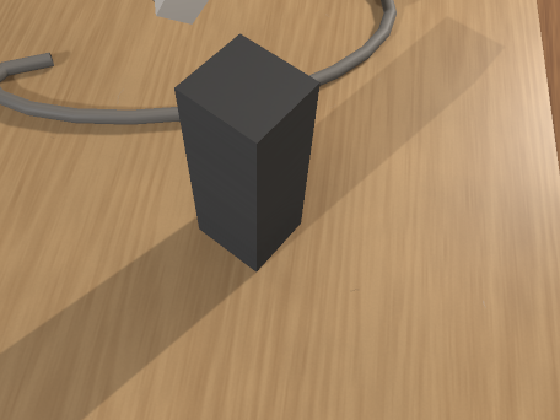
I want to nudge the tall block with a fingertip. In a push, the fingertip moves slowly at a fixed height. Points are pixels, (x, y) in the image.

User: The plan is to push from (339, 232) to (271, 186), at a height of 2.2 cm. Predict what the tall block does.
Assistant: It slides, and turns counterclockwise by about 45° (seen from above).
